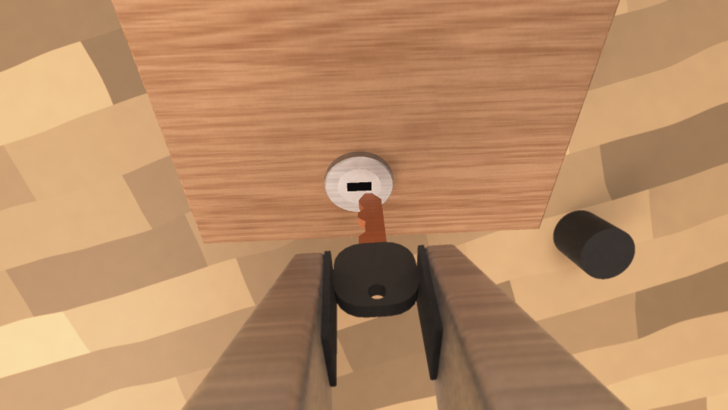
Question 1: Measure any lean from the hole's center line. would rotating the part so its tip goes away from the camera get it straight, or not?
no

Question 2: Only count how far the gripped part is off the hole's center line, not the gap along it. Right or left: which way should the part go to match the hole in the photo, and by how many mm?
Left, 2.4 mm

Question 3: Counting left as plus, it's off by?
-2.4 mm

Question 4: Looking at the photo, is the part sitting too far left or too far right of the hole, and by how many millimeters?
Too far right, 2.4 mm

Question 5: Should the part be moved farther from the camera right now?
Yes
